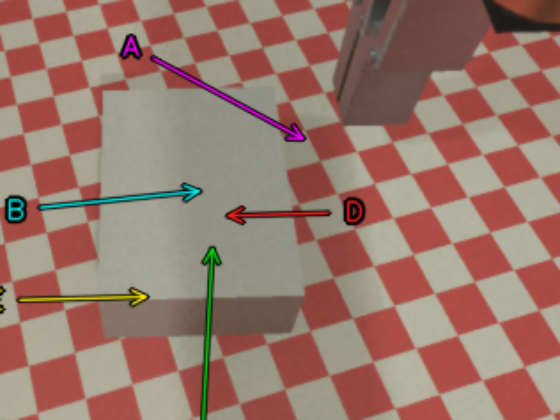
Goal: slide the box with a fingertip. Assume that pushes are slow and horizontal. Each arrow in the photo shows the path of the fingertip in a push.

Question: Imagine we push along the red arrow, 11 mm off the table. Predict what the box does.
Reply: It slides along with almost no turn.

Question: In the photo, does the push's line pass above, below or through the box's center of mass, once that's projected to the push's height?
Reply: Through it

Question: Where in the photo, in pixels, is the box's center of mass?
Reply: [193, 206]

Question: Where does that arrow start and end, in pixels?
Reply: From [328, 213] to [228, 215]
